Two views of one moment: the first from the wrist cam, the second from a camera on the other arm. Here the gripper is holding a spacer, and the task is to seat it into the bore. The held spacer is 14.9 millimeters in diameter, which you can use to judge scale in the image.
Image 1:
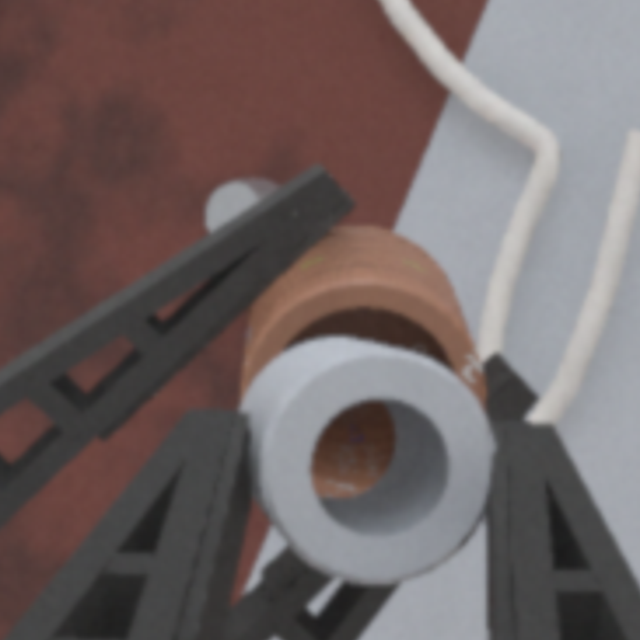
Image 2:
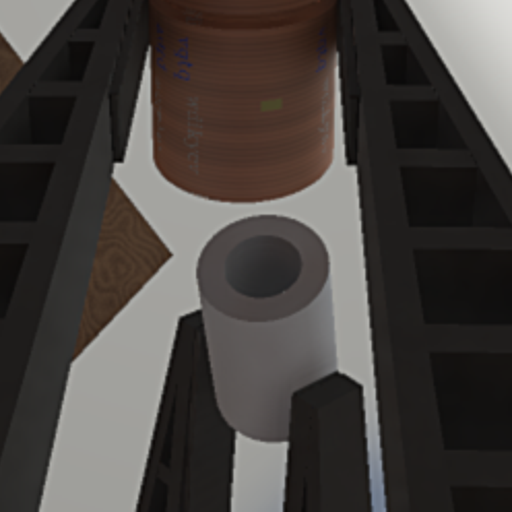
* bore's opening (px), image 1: (364, 398)
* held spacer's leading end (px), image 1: (337, 439)
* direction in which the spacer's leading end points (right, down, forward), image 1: [-0.18, -0.06, 0.98]
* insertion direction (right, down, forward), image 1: [-0.07, -0.27, 0.96]
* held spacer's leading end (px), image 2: (262, 265)
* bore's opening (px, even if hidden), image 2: (243, 153)
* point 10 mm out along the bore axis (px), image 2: (243, 232)
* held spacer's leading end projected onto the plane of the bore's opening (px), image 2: (263, 160)
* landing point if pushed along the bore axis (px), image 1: (333, 390)

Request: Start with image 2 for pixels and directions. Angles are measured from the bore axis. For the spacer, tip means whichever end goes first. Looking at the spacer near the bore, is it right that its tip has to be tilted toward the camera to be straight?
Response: No

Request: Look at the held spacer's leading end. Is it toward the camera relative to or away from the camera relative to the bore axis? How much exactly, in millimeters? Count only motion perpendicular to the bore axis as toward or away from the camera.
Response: toward, 1.3 mm

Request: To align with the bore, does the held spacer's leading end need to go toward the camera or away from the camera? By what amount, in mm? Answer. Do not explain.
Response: away, 1.3 mm

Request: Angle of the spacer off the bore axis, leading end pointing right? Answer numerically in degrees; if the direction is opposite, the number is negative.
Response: -5

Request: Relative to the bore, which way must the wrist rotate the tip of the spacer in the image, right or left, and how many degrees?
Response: Right, 5 degrees

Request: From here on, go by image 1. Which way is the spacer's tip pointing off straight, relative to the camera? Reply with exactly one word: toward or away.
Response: away

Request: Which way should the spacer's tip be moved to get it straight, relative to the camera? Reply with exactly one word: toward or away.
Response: toward
